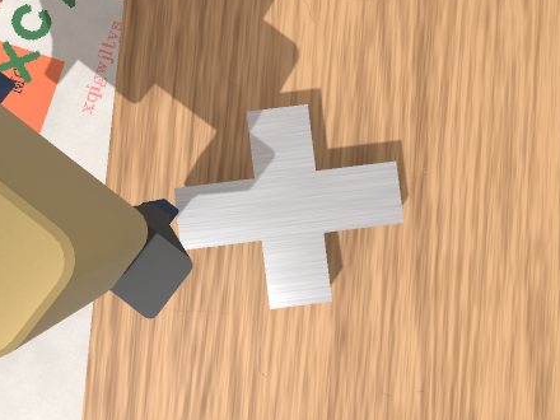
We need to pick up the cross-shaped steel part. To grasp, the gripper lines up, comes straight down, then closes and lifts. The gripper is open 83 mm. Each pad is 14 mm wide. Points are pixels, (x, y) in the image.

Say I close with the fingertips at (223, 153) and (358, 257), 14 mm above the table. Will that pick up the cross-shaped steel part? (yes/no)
yes
